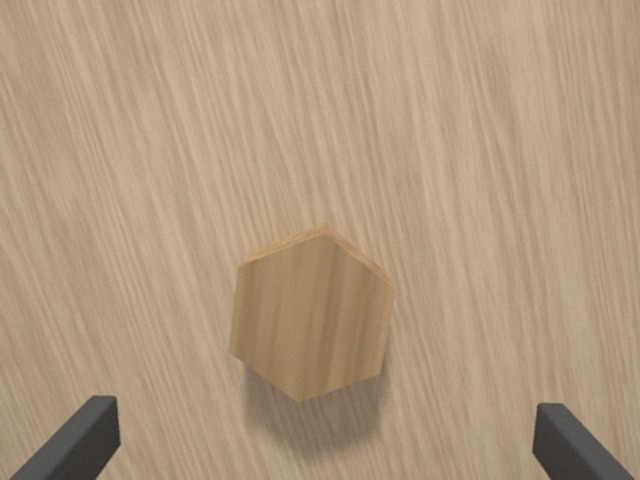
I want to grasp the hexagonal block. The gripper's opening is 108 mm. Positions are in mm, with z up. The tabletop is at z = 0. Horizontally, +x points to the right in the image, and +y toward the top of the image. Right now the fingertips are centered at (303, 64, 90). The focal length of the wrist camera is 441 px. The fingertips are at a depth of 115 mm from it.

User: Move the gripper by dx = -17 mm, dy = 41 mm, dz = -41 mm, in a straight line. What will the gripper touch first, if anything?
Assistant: Nothing

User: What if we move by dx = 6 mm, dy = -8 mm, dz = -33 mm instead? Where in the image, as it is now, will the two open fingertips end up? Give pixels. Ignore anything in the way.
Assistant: (184, 386) and (504, 391)

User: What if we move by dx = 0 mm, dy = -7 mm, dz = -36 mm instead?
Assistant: (170, 376) and (483, 381)

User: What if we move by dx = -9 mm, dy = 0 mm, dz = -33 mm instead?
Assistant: (138, 363) and (461, 368)
